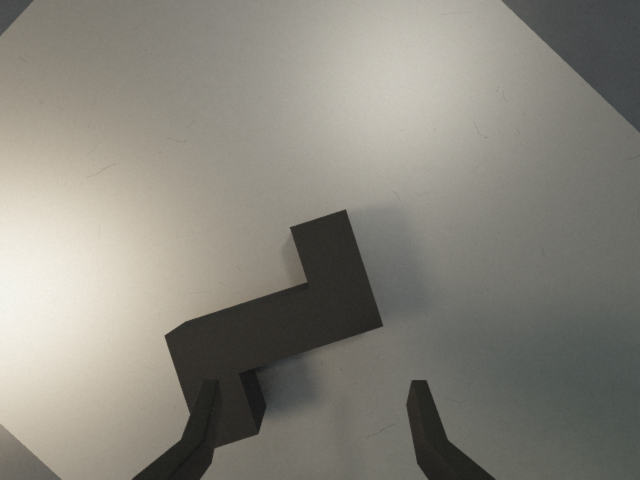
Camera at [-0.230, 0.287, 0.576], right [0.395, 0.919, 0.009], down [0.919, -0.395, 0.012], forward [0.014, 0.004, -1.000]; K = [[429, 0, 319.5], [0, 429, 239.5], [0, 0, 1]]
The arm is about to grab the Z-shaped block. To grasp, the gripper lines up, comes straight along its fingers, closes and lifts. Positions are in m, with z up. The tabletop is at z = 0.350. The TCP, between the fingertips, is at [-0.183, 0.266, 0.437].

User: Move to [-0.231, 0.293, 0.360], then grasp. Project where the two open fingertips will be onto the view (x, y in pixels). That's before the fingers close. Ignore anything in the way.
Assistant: [266, 228] and [387, 229]

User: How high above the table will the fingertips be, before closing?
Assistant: 0.010 m

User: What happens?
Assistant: It's held firmly, and lifts cleanly.

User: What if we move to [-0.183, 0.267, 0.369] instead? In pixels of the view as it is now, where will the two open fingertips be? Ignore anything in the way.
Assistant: [253, 340] and [379, 340]

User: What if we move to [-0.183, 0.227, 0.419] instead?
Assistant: [133, 418] and [299, 418]

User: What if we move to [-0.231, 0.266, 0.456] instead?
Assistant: [136, 259] and [355, 261]

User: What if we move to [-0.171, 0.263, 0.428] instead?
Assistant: [231, 419] and [408, 419]

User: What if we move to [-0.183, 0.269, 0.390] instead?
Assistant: [251, 350] and [391, 350]

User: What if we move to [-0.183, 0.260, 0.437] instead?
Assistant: [203, 400] and [390, 401]

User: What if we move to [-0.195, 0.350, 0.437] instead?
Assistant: [443, 257] and [630, 258]
